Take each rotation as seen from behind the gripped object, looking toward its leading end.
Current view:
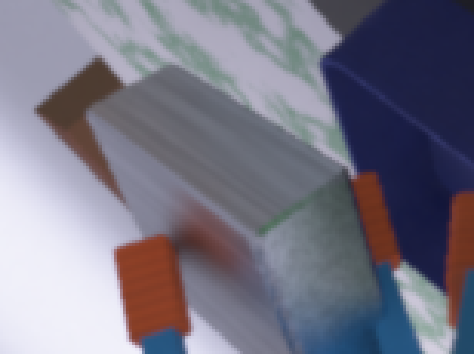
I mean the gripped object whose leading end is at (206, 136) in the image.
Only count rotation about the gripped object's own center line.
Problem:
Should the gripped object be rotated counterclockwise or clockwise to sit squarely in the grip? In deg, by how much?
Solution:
Counterclockwise, 28°
